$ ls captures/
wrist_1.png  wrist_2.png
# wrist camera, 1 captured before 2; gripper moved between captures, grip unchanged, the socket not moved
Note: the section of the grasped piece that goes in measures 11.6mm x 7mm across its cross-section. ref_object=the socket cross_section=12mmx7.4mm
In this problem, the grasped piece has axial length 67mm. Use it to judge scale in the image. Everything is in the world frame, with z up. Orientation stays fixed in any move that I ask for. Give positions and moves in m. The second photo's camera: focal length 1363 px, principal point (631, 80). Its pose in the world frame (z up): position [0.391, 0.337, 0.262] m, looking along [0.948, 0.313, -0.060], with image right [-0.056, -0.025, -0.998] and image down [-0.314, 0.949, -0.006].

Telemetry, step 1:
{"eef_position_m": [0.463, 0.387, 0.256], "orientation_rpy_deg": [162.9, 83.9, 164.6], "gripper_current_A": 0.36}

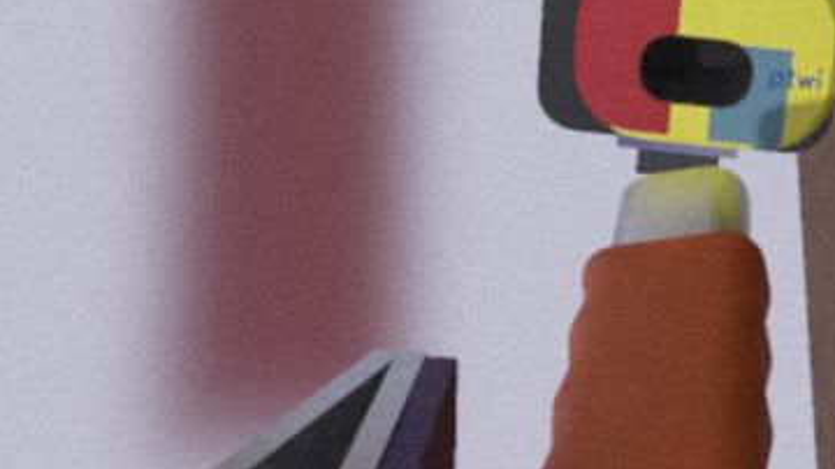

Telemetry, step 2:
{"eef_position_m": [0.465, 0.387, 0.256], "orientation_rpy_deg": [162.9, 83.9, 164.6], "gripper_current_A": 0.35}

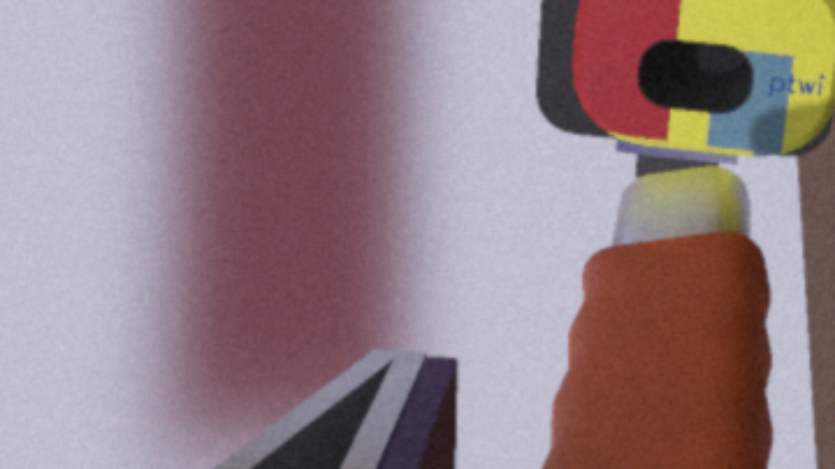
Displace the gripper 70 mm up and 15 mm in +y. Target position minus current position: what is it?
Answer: [0.000, 0.015, 0.070]

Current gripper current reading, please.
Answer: 0.35 A

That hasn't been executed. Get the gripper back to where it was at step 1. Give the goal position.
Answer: [0.463, 0.387, 0.256]

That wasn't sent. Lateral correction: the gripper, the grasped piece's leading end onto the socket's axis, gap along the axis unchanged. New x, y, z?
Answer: [0.465, 0.384, 0.256]
